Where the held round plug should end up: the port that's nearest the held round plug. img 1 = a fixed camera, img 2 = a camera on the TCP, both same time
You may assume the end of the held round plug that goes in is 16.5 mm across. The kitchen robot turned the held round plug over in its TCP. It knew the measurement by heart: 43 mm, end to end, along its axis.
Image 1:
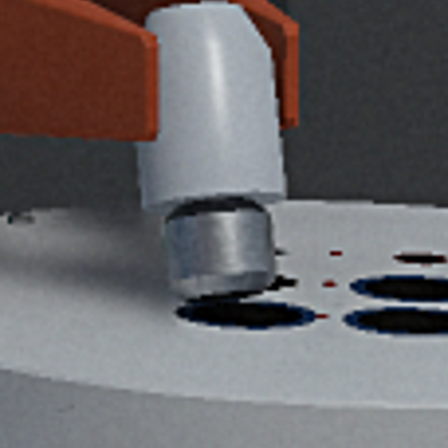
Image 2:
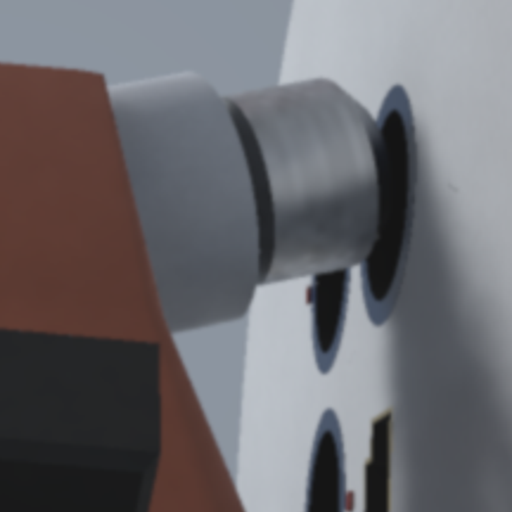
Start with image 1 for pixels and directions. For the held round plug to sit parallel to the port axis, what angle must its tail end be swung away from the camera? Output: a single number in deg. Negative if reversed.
-18
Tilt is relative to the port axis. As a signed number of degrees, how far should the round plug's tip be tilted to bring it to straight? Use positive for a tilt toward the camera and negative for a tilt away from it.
-18°
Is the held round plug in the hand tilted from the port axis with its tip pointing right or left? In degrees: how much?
7° right
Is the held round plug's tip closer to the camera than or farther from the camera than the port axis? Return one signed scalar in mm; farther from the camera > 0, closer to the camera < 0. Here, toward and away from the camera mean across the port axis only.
-2.1
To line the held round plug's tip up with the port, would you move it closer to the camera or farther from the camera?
Farther
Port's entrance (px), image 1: (246, 314)
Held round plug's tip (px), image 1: (224, 296)
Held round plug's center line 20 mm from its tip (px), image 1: (210, 163)
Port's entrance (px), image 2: (386, 205)
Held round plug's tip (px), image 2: (360, 167)
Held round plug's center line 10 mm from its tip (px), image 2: (252, 188)
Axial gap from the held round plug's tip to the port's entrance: 3.0 mm
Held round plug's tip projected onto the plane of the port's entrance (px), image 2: (395, 169)
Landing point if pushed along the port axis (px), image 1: (223, 316)
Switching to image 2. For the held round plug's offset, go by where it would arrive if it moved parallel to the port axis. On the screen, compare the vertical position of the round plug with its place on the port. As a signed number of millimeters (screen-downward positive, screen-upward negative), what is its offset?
-3.2 mm
